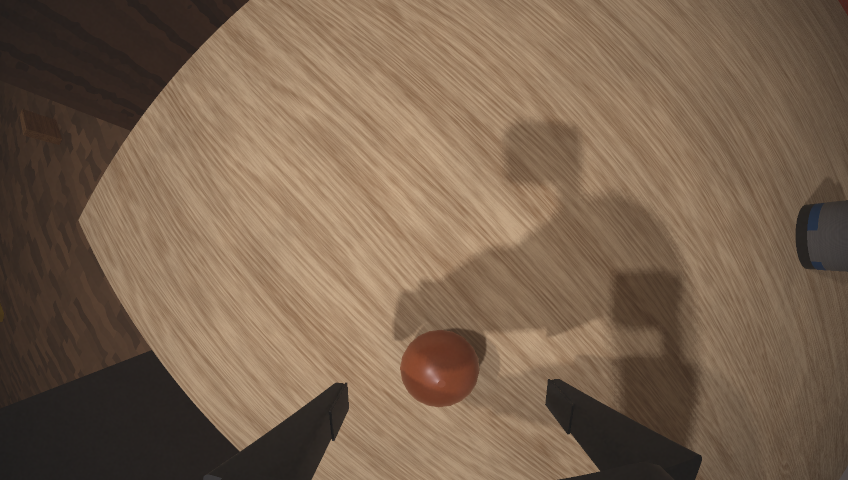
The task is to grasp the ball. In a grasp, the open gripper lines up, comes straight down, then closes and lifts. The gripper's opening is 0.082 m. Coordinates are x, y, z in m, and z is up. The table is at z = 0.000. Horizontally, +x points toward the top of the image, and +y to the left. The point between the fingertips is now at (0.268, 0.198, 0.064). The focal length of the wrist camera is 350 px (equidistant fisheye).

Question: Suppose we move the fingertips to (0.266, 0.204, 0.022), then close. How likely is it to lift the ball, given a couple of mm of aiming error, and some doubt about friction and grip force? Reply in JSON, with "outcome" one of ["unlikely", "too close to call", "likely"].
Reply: {"outcome": "likely"}

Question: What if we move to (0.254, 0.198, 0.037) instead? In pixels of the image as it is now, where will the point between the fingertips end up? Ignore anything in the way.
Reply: (445, 399)

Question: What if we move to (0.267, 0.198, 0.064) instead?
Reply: (449, 399)

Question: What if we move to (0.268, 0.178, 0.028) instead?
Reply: (483, 366)

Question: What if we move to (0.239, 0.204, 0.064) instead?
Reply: (434, 454)
